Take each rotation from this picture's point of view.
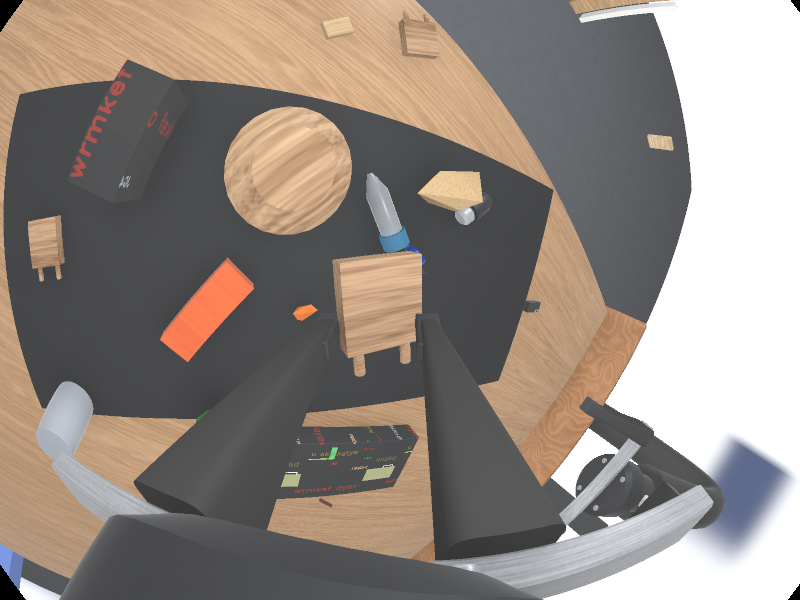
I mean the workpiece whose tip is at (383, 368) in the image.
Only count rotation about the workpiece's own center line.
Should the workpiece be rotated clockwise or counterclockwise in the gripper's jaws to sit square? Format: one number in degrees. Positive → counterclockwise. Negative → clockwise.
-29

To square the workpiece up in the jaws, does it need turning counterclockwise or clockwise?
Clockwise
